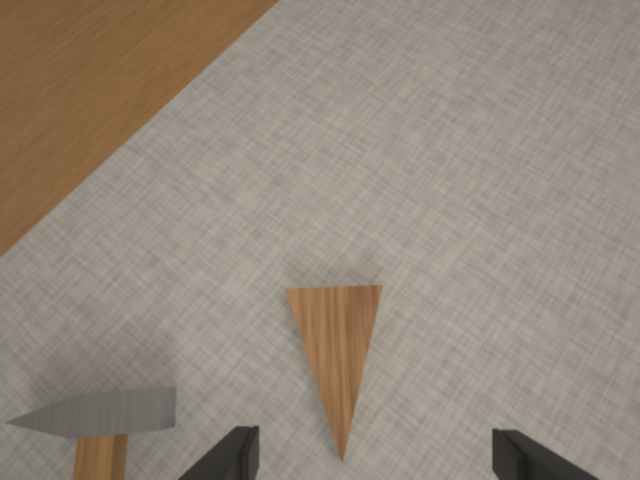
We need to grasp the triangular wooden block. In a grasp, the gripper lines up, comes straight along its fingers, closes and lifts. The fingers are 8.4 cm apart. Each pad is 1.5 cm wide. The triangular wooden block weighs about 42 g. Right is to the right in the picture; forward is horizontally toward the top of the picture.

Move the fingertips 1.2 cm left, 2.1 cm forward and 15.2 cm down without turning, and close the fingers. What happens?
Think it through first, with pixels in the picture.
Open fingertips: [280, 386] and [394, 387]
Their height above the table: 0.8 cm
Way in: clear.
The fingers overlap it by 0.9 cm from their tips.
Width at the pads: 3.4 cm
Once gripped, the pads press on it about 15° from head-on.
Weight: about 42 g
Center of mass: [336, 341]
The pads can hold that.
Answer: It's held firmly, and lifts cleanly.

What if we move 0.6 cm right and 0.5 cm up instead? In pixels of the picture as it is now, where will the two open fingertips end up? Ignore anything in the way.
[275, 447] and [515, 451]

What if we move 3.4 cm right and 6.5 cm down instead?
[346, 429] and [510, 431]

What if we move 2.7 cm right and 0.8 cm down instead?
[334, 443] and [556, 446]

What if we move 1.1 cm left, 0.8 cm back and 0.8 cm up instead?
[223, 474] and [472, 478]

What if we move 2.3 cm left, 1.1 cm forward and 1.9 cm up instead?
[181, 417] and [435, 420]

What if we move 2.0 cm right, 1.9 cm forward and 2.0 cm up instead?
[311, 389] and [566, 391]
